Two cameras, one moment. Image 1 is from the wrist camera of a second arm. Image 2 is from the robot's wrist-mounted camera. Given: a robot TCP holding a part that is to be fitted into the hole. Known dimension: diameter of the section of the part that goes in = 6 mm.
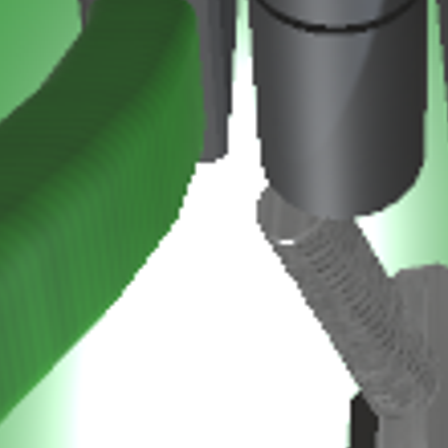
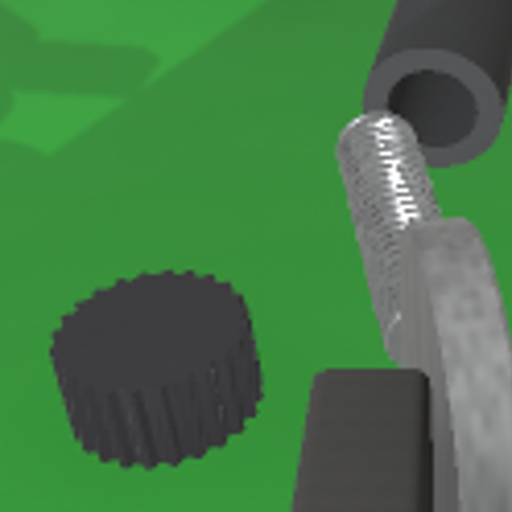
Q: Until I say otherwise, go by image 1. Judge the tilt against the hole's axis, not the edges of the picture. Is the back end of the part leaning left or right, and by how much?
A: Right, 20°
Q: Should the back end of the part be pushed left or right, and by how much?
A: Left, 20°
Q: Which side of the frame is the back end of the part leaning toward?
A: Right
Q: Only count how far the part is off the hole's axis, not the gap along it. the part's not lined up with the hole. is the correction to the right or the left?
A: to the right
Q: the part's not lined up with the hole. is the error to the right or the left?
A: to the left
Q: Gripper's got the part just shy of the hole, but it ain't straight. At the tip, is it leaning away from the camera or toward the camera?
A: Away
